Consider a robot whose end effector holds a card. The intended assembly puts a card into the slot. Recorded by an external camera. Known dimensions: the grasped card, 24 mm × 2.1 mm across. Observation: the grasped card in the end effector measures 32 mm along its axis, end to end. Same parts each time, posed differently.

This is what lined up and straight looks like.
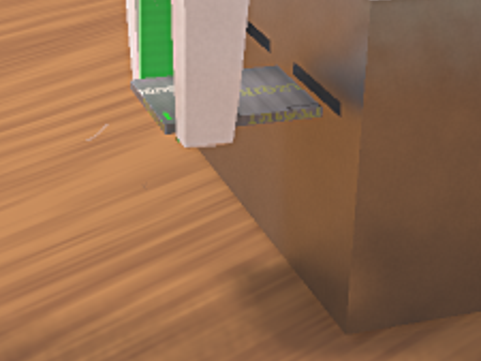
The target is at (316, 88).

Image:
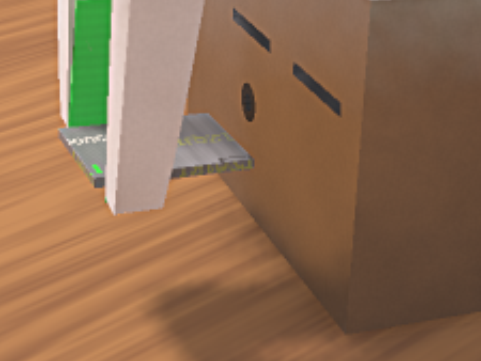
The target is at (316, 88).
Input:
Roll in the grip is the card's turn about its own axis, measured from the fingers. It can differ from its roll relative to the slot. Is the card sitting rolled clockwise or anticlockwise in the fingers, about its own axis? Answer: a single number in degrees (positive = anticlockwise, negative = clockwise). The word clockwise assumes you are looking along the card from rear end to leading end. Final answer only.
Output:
9.2
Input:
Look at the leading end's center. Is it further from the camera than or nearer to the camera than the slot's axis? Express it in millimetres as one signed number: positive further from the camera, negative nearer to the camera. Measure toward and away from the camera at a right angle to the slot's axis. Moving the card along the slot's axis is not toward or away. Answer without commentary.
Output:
1.5
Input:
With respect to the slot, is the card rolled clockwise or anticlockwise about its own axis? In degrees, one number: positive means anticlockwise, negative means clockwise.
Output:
-0.5

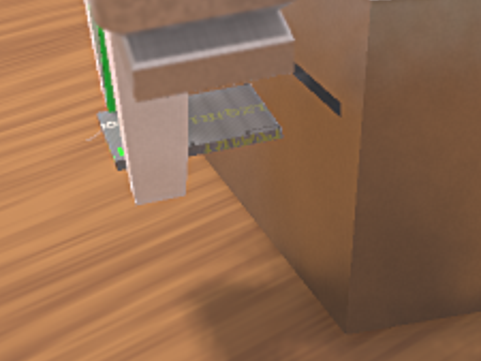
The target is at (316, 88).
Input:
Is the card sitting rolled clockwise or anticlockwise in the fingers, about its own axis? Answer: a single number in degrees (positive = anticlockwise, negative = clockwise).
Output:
19.0
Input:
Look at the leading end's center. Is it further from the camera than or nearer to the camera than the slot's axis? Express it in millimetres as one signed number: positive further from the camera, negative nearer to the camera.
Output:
-4.3
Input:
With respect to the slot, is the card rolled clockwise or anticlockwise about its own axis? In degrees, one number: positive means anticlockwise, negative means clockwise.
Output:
0.7

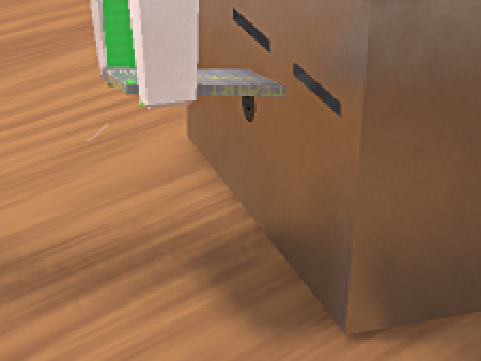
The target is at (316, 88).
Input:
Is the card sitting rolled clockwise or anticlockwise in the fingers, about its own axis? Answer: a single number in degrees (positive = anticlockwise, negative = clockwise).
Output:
-0.1
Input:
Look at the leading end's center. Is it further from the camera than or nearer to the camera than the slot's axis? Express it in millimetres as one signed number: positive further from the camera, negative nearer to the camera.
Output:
4.7
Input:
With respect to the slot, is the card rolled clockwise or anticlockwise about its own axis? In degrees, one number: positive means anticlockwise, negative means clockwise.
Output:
12.1

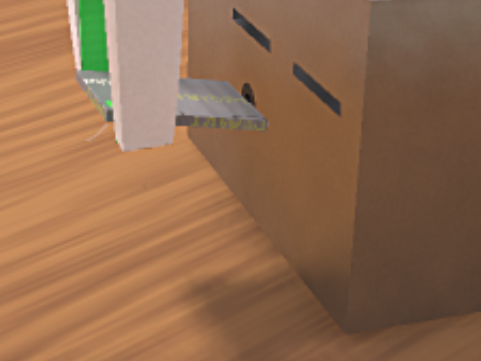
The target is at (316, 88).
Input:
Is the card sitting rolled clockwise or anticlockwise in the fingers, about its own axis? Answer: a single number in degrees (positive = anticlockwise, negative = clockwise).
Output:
7.4
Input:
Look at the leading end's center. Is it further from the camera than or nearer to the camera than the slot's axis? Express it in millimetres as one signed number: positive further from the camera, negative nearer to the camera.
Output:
-1.8
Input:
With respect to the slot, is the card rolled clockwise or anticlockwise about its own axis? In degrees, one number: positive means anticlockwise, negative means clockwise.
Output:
2.0

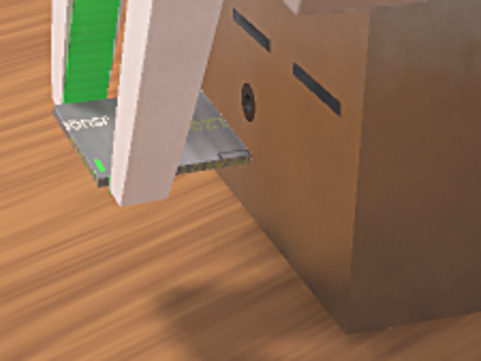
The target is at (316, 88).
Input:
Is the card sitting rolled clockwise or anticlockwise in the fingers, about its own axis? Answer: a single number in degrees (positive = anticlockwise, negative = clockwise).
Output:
0.0
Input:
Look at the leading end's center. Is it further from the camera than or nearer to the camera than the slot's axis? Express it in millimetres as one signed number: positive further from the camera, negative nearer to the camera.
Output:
2.5
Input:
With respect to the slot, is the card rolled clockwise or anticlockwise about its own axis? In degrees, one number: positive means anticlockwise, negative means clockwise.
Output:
-13.8

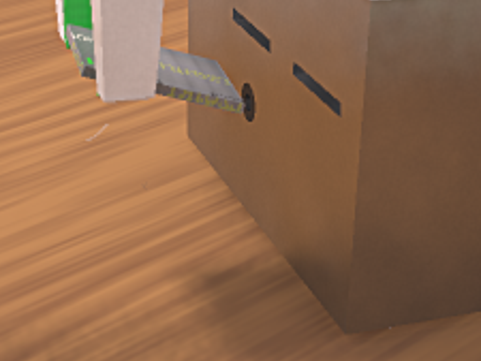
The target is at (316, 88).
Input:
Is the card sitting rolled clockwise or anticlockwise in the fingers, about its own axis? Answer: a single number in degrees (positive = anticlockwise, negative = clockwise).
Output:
-0.9
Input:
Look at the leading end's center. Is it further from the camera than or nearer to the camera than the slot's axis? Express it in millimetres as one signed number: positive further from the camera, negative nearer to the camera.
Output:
-0.8
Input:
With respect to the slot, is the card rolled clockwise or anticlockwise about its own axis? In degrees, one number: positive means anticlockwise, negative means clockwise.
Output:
-1.0

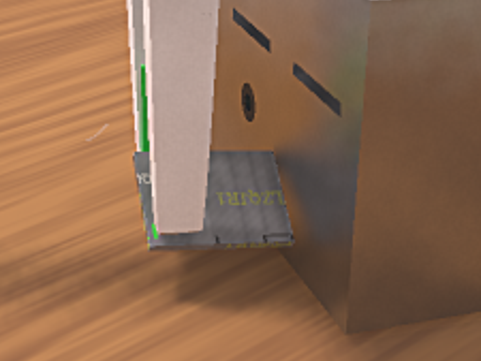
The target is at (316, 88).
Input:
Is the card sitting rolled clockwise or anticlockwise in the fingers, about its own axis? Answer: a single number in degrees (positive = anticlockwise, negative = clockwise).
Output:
-30.8
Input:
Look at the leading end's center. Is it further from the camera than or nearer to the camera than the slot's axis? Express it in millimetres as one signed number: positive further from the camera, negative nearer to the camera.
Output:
23.5
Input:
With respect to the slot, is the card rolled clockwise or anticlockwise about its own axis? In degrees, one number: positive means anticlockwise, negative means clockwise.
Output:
-31.3
